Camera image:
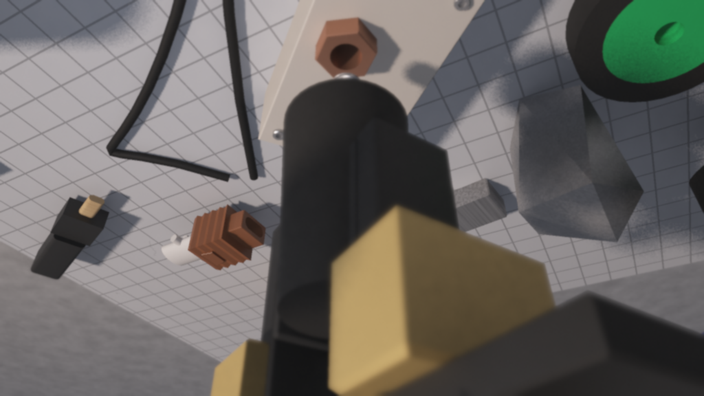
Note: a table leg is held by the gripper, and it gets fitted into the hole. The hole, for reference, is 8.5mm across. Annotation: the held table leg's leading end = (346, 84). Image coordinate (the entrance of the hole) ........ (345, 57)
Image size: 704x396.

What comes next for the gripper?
It's lined up and straight, so slide it straight in.
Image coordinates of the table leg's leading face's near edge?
(346, 72)
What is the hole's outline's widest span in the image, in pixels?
32 px
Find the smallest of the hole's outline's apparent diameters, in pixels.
26 px
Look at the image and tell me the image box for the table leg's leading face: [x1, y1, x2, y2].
[331, 72, 361, 96]
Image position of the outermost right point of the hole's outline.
(362, 57)
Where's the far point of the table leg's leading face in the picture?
(346, 96)
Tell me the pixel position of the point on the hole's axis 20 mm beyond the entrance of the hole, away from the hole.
(345, 108)
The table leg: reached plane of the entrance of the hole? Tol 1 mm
no
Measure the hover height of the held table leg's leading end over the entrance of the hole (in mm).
11.0 mm
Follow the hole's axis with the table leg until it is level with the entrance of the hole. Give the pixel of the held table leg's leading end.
(346, 57)
